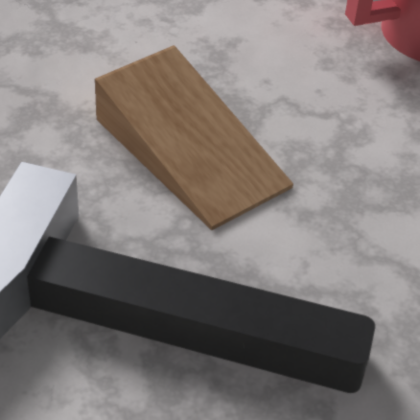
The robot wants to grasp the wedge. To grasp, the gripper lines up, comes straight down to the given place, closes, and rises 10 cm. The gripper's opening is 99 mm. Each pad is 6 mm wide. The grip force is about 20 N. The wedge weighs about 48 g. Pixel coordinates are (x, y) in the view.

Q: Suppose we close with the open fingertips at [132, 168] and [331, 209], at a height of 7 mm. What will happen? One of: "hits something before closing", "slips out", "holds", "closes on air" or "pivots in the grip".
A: slips out
